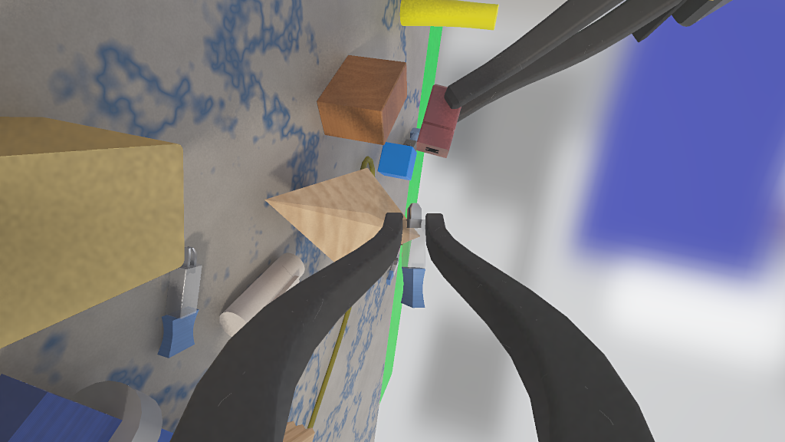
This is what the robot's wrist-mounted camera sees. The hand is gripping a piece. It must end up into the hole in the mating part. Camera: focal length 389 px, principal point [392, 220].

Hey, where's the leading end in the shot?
[414, 203]
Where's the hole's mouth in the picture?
[432, 150]
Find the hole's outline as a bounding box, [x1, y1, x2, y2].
[425, 147, 438, 153]
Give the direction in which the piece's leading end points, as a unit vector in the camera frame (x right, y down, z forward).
[0.02, -1.00, 0.06]
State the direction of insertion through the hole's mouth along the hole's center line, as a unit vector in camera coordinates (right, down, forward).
[0.27, -0.96, 0.06]
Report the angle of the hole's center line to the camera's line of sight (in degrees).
75
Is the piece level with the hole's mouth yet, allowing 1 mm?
no
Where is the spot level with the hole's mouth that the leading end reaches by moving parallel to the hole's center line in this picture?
[429, 148]
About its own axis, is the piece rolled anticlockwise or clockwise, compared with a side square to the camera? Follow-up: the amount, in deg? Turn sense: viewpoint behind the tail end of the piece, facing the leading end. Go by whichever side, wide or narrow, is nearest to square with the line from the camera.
Unclear from this view: somewhere between 29° clockwise and 14° anticlockwise. A closer look or another angle would help.
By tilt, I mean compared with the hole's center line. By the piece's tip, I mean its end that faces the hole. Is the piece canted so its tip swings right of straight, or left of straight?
Left
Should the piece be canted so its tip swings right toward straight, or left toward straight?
Right
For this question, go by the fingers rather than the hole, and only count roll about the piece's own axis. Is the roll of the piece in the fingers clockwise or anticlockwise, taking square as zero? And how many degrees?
Hard to tell from this view: somewhere between 51° clockwise and 9° clockwise. A closer look or another angle would help.
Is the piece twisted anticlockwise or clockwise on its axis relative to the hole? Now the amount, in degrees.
Unclear from this view: probably between 37° clockwise and 5° anticlockwise. I'd look again from closer, or from another side.
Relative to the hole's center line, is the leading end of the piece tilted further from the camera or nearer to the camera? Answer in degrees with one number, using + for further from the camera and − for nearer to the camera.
-1
